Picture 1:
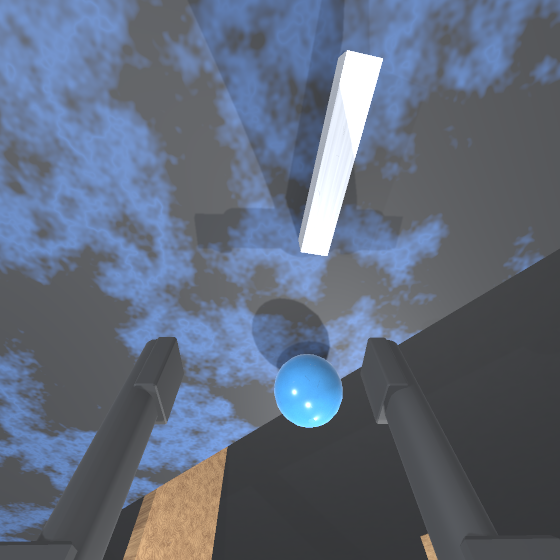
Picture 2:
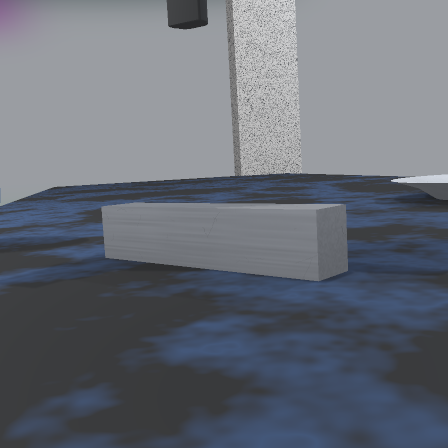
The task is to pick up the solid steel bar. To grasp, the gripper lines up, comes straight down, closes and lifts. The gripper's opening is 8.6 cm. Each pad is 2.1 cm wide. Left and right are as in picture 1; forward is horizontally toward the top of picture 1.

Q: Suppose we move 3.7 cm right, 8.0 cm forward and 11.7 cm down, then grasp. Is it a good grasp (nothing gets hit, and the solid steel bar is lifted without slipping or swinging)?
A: Yes.

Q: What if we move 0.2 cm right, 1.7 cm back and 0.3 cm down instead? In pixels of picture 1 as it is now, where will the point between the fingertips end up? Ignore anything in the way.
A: (276, 376)

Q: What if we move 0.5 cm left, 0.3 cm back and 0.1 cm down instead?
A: (263, 359)

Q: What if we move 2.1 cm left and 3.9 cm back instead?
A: (235, 410)

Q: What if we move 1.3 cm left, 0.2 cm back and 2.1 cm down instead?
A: (248, 331)
